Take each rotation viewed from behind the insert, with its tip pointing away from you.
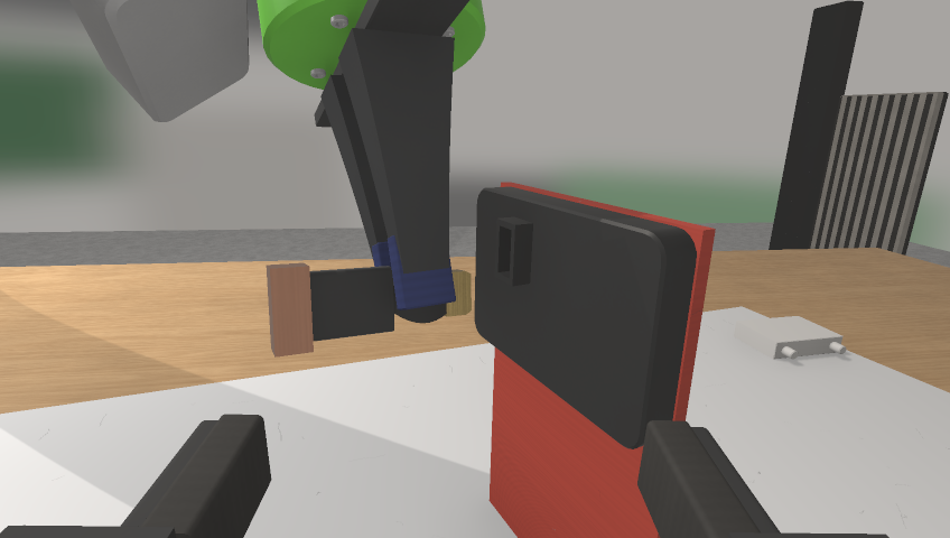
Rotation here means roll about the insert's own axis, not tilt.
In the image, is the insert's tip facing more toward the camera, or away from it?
away
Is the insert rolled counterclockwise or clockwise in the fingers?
clockwise
